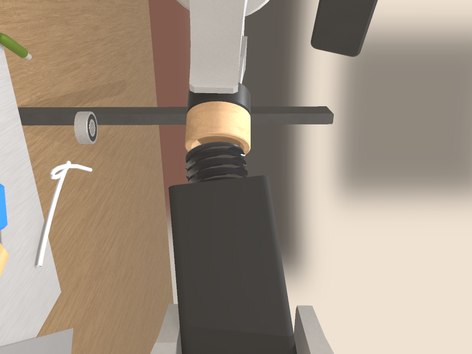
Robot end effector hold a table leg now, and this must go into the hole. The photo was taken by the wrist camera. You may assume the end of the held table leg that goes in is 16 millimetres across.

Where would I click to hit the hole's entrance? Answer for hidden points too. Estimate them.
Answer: (217, 148)

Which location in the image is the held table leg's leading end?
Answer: (214, 154)

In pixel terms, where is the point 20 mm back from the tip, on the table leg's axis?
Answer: (223, 228)

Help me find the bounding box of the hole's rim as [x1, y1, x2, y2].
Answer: [195, 138, 240, 157]

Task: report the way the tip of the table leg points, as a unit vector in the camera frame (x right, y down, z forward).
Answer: [-0.13, -0.93, 0.36]

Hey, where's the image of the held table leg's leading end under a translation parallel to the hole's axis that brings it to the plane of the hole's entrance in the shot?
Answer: (216, 84)

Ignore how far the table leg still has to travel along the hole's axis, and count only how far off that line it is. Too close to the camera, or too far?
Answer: Too close.

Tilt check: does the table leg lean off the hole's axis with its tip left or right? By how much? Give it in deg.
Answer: Left, 8°

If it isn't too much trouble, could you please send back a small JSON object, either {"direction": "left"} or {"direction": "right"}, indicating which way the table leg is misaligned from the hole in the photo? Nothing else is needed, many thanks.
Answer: {"direction": "left"}

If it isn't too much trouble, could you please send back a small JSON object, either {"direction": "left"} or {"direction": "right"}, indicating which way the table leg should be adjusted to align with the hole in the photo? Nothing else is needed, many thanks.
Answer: {"direction": "right"}

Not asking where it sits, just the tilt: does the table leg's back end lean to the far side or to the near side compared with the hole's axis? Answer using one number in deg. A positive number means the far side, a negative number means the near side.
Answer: -1

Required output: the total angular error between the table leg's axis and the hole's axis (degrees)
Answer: 8°
